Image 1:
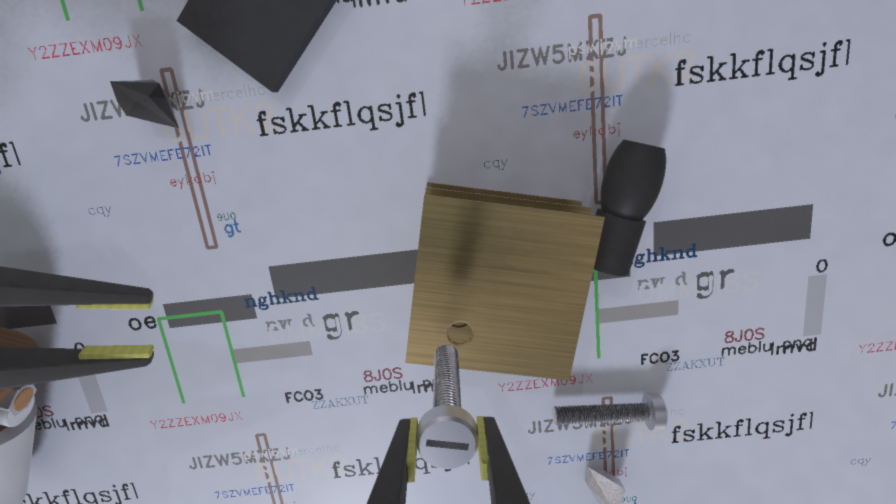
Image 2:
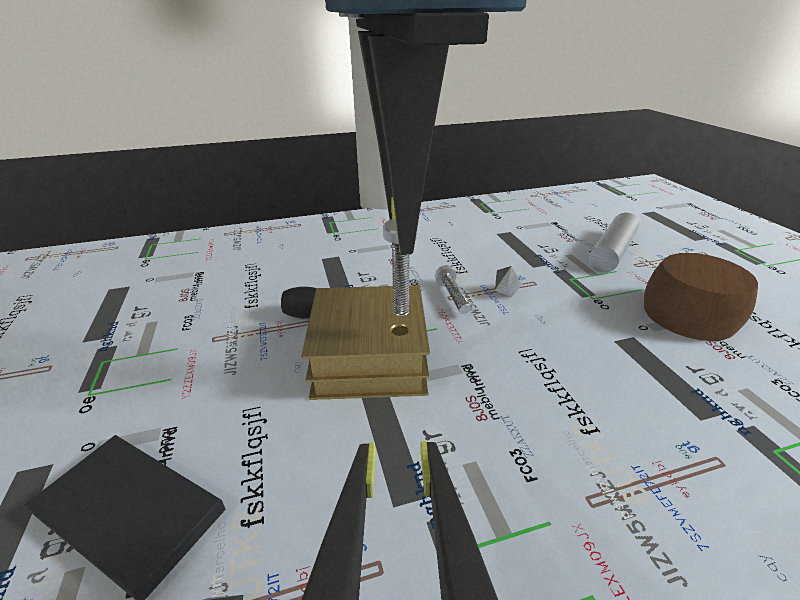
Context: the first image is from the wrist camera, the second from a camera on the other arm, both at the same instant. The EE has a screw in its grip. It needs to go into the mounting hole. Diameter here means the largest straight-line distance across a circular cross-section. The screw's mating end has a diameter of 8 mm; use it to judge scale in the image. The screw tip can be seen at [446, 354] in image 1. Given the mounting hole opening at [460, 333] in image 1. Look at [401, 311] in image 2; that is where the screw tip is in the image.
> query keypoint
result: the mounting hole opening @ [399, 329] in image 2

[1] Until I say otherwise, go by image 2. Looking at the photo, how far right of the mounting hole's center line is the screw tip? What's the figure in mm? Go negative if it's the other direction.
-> 0.9
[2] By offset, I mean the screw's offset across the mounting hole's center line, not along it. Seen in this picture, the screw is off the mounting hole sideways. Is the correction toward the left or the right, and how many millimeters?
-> Toward the left, 0.9 mm
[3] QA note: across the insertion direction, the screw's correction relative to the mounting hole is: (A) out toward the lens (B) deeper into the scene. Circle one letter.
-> B
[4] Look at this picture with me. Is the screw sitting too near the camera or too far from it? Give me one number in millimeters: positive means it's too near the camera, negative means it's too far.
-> +5.0 mm
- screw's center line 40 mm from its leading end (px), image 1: [447, 428]
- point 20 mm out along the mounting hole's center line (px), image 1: [462, 360]
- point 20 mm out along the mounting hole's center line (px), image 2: [399, 298]
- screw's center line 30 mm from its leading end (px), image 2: [400, 258]
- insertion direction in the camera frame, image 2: [0.01, 0.82, 0.57]
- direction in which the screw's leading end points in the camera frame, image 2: [0.01, 0.82, 0.57]
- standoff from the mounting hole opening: 15.2 mm
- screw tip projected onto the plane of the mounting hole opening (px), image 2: [401, 335]
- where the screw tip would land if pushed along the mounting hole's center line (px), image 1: [446, 334]
